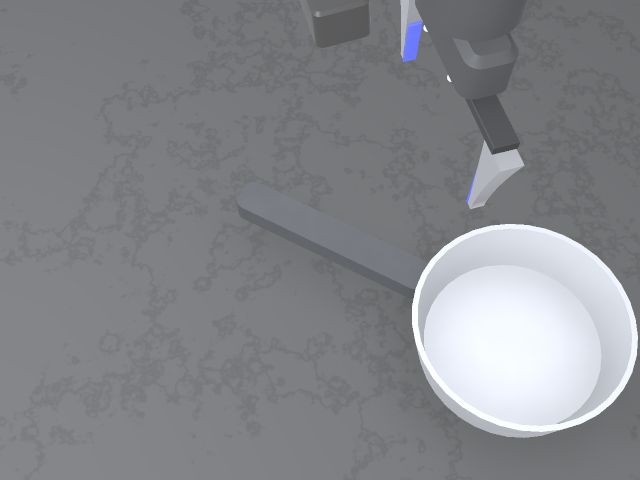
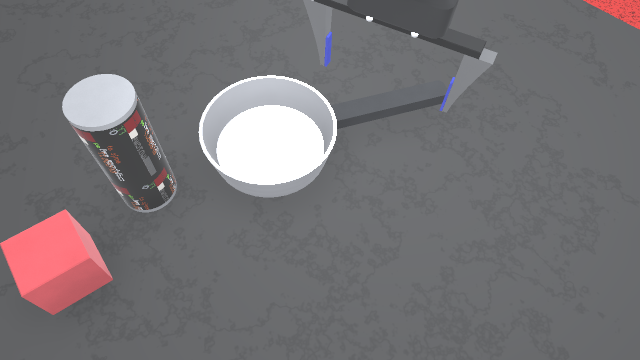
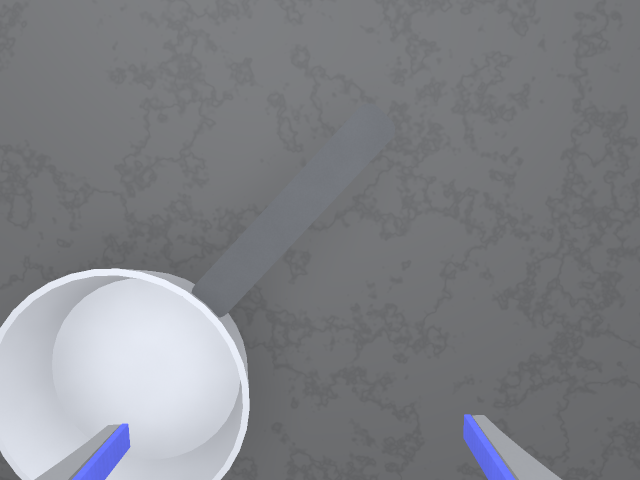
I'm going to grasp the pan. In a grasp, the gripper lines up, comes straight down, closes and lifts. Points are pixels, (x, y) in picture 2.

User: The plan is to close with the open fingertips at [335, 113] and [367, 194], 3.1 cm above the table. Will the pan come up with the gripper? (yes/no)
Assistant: no
